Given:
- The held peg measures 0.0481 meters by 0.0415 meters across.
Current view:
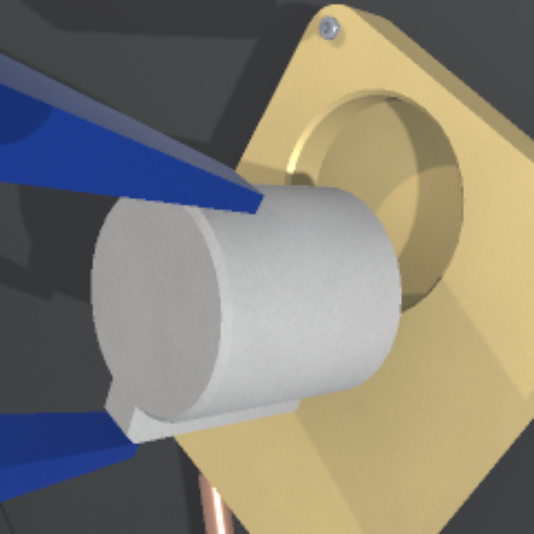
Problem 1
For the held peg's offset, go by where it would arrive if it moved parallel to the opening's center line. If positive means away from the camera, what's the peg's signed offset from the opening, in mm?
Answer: +7.5 mm

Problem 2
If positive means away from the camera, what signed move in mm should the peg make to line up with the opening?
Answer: -7.5 mm

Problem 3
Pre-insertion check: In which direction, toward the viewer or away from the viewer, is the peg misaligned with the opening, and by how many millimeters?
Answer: Away from the viewer, 7.5 mm

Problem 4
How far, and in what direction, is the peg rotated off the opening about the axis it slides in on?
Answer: 7 degrees counterclockwise

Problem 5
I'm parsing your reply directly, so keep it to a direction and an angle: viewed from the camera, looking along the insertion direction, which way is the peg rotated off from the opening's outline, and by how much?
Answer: counterclockwise 7°

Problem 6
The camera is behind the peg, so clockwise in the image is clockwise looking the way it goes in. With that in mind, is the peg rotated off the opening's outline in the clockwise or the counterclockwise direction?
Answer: It's rotated off in the counterclockwise direction.

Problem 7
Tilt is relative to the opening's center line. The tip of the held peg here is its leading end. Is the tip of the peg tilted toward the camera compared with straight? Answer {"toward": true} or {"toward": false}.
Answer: {"toward": true}

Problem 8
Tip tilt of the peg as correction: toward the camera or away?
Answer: As correction, the tip should be tilted 7° away from the camera.

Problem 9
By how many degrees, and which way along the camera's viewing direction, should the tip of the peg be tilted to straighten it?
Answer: 7° away from the camera

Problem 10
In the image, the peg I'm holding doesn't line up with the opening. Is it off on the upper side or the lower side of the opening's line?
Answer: lower

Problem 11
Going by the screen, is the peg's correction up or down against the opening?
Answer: The correction is up on the screen.
